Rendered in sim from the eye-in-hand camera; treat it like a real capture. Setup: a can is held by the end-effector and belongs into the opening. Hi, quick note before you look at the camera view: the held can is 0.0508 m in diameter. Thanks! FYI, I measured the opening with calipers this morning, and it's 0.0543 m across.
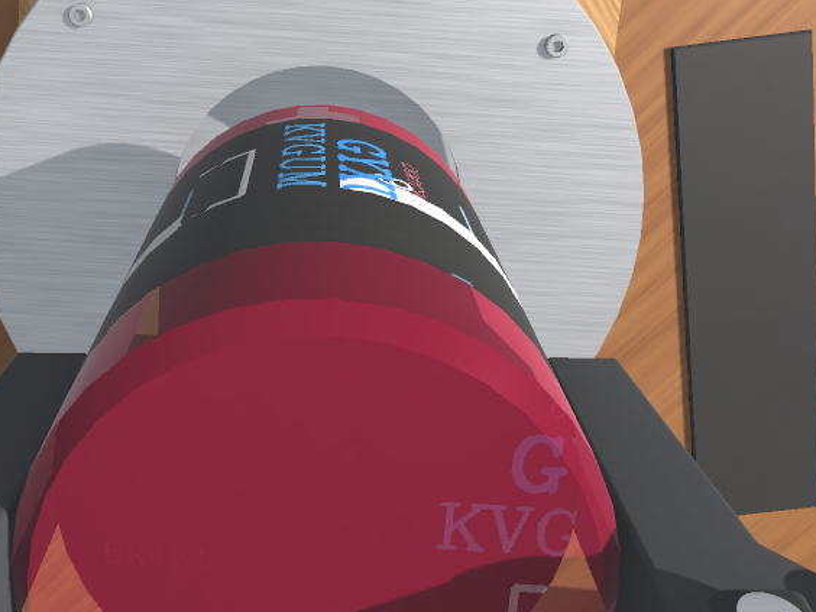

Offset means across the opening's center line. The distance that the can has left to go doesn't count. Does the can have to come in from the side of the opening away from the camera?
No

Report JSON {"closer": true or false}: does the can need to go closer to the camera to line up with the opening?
{"closer": false}
